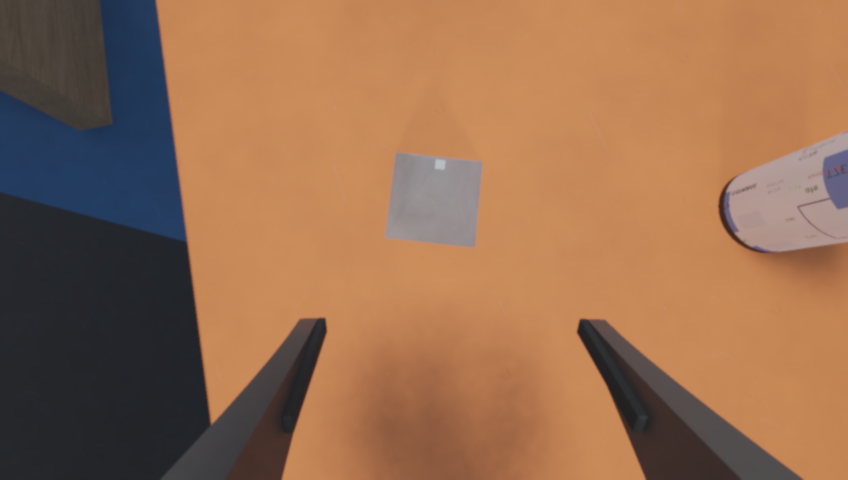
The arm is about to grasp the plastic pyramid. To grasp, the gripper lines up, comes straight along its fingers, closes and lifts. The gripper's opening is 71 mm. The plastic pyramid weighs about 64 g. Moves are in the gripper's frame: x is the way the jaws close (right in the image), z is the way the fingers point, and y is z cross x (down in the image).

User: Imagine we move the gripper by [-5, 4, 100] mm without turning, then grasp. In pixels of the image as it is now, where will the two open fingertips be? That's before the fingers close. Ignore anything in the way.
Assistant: [360, 209] and [496, 210]

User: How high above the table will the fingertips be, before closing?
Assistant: 41 mm

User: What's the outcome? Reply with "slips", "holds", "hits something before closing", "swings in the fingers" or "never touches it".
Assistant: never touches it

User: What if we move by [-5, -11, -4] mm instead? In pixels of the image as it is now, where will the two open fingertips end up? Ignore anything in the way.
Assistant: [298, 301] and [569, 302]

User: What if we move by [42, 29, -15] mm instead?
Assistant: [474, 439] and [723, 439]

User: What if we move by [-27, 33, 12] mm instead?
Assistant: [266, 377] and [471, 377]
